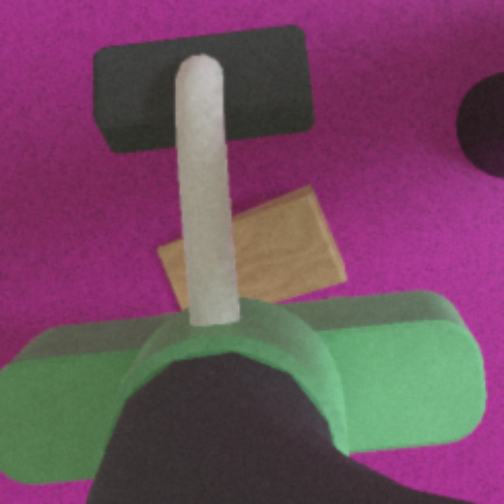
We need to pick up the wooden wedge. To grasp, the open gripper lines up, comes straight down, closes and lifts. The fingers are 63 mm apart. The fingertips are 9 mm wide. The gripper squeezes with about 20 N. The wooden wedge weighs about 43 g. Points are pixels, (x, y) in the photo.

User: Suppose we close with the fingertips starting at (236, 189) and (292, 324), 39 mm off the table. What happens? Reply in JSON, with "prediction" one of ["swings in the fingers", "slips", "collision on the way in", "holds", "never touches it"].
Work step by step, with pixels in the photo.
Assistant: Way in: clear.
Between the pads: nothing. They close 8 mm short of it.
Answer: {"prediction": "never touches it"}
